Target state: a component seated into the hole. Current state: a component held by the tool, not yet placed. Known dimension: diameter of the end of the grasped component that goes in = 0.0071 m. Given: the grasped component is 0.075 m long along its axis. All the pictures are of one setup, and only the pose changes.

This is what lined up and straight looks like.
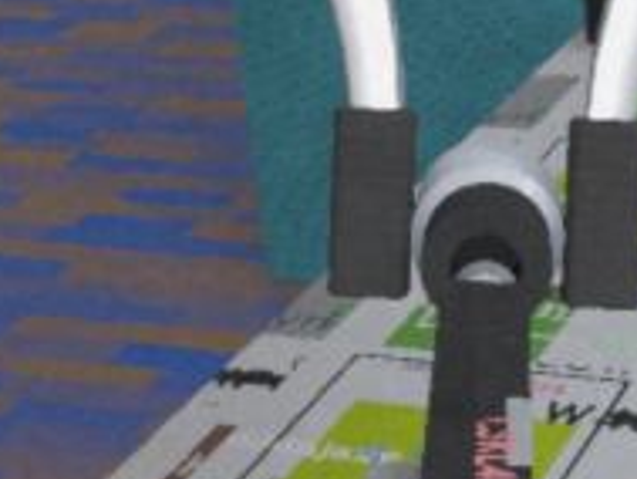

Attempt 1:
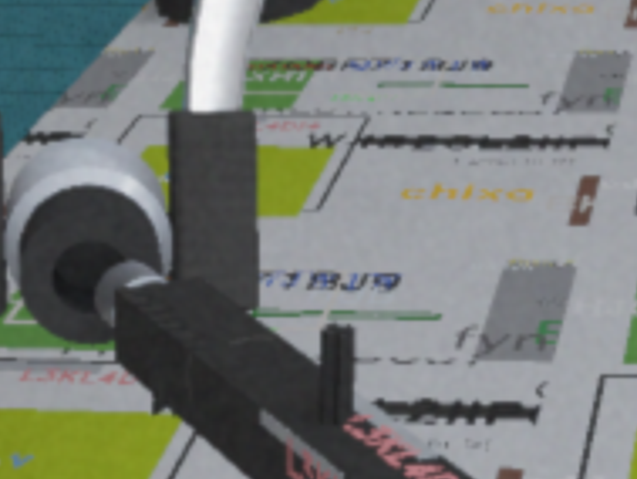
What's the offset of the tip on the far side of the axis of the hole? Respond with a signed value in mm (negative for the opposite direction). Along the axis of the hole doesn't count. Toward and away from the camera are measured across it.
0.6
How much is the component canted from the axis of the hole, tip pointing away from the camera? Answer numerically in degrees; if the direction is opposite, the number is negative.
-2
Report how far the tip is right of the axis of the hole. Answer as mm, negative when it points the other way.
3.4
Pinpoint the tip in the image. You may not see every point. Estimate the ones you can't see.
(126, 293)
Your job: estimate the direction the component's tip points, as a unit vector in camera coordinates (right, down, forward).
[-0.53, -0.34, 0.77]

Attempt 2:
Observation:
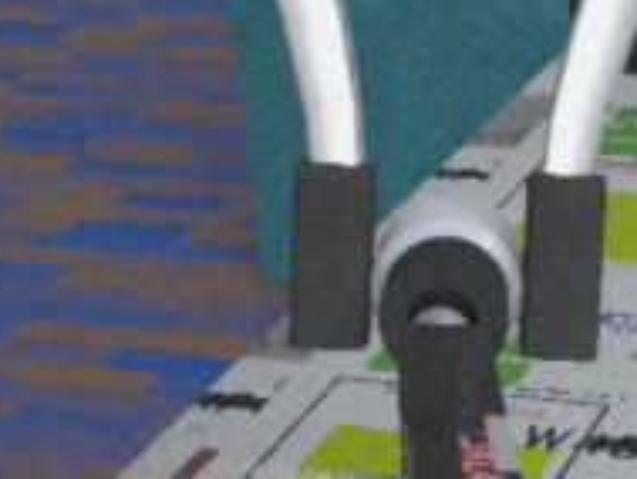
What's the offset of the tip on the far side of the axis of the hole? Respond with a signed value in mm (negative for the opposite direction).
-1.4
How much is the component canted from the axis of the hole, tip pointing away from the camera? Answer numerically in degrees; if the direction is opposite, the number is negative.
5
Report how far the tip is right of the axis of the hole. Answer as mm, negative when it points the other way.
-0.3
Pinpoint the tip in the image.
(439, 338)
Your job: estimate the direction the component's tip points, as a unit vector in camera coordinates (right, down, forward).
[-0.07, -0.27, 0.96]

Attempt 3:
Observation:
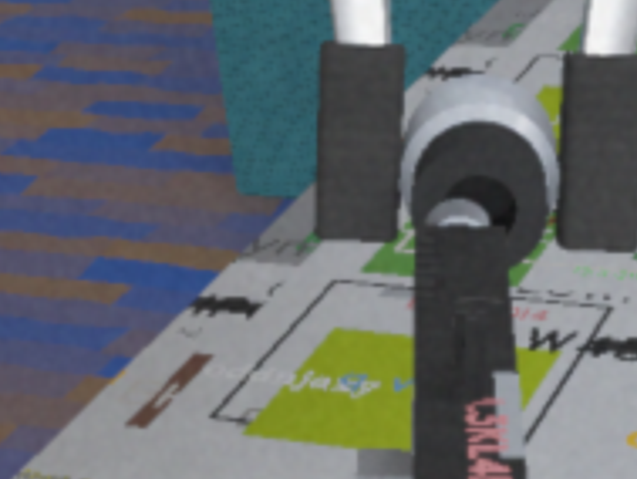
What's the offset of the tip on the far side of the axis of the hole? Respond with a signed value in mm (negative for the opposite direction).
1.0
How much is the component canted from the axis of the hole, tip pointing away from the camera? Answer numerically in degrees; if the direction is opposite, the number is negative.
-4
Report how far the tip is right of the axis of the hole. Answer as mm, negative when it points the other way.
-2.3
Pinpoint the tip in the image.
(457, 228)
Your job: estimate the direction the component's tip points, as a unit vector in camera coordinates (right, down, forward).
[-0.03, -0.45, 0.89]

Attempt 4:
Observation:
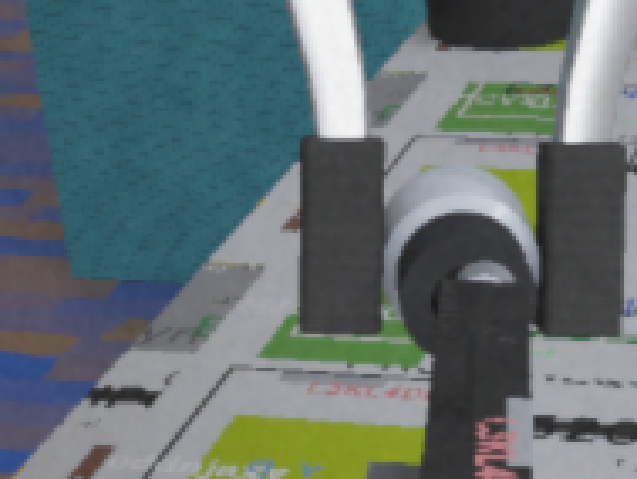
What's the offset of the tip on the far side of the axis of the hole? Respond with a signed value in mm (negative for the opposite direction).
-0.7
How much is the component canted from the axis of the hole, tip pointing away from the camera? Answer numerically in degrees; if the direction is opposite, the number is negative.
2
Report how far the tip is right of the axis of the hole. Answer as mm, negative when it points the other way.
2.0
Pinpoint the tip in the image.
(485, 291)
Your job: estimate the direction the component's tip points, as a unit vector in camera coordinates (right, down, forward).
[0.01, -0.35, 0.94]

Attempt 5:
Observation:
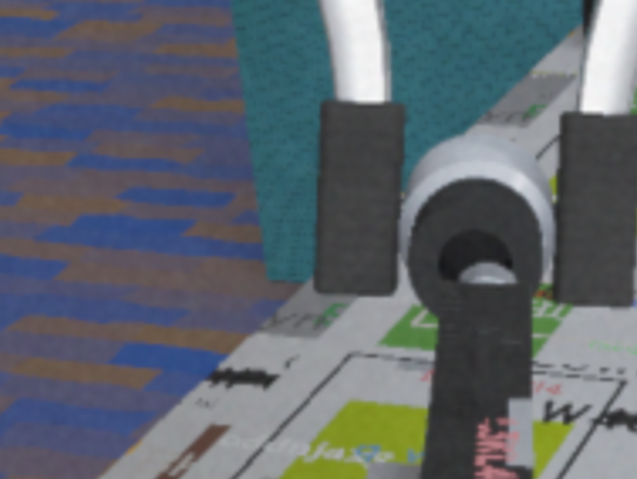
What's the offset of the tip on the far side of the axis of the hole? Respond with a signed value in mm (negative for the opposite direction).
1.9
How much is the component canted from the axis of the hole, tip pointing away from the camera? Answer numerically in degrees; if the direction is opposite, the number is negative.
0
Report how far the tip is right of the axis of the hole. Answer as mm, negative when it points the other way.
1.5
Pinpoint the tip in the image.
(487, 293)
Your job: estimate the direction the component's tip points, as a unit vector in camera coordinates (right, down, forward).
[0.01, -0.35, 0.94]

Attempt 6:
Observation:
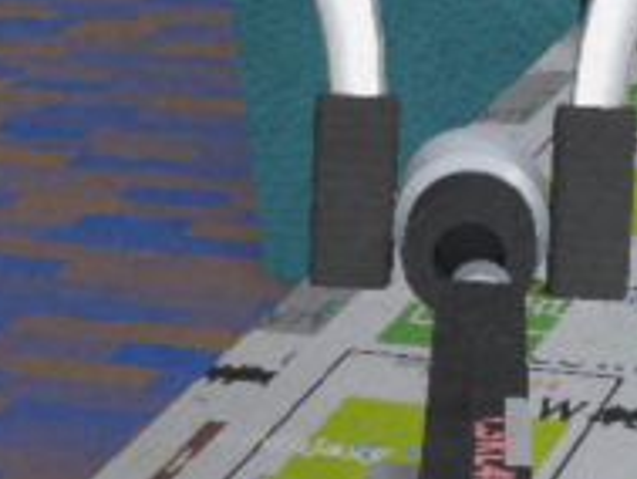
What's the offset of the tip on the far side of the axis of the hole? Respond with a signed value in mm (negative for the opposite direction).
2.4
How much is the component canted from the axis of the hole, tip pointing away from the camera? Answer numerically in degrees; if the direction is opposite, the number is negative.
0
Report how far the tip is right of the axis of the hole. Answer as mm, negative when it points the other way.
1.5
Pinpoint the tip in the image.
(480, 291)
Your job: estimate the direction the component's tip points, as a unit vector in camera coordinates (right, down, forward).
[0.00, -0.35, 0.94]

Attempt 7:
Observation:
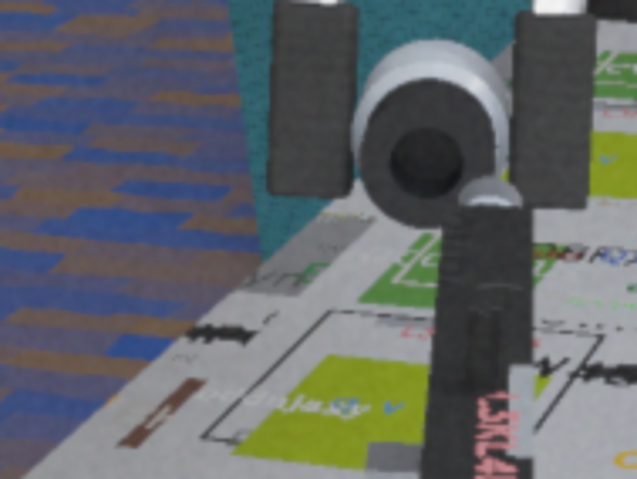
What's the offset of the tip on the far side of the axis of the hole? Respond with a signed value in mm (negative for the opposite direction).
1.8
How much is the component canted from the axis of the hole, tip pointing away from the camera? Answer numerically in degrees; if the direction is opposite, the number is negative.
-9
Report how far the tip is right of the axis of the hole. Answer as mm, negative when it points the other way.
7.2
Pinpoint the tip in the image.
(489, 206)
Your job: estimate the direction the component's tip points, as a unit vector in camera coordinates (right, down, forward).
[0.02, -0.49, 0.87]
